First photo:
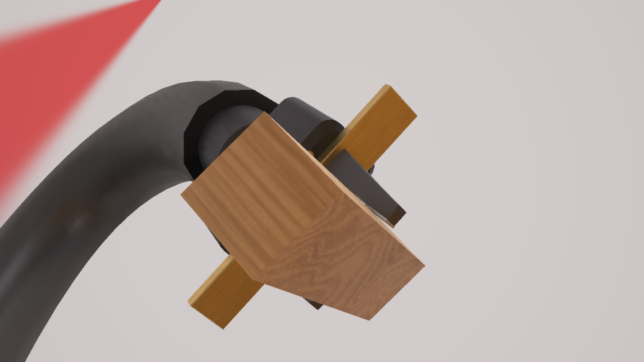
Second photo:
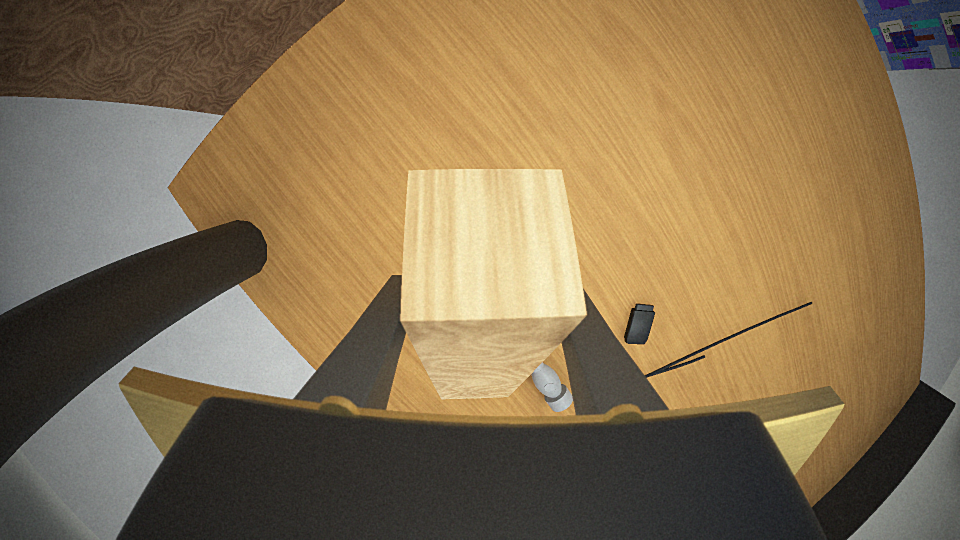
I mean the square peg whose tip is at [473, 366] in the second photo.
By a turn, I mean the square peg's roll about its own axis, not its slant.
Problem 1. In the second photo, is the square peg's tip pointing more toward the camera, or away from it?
Away
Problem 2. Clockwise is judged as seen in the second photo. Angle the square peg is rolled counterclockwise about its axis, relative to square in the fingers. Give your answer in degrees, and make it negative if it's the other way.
4
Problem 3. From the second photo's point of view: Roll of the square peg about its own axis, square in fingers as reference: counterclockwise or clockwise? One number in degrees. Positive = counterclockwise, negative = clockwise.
4
